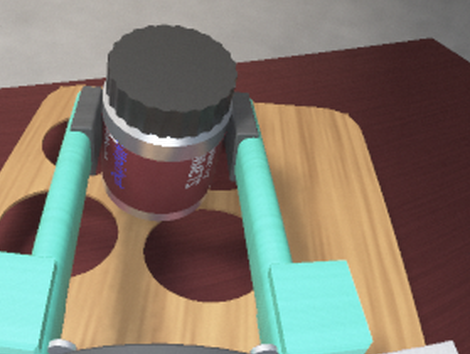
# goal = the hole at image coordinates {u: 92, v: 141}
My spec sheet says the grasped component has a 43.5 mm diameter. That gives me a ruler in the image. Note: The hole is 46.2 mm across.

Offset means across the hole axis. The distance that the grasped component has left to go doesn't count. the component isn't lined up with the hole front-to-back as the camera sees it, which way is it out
forward, toward the camera
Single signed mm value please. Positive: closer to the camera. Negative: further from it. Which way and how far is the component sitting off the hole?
31.9
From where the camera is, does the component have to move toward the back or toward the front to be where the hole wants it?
back
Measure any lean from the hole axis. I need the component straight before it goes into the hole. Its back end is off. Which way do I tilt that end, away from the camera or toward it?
Away from the camera.
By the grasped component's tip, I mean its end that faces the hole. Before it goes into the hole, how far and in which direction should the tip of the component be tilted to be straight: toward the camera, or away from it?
13° toward the camera
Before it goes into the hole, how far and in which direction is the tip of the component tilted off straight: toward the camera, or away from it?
13° away from the camera
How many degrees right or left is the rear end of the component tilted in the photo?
3° right.
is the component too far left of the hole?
no
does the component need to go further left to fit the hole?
yes
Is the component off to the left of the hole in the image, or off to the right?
It's off to the right.
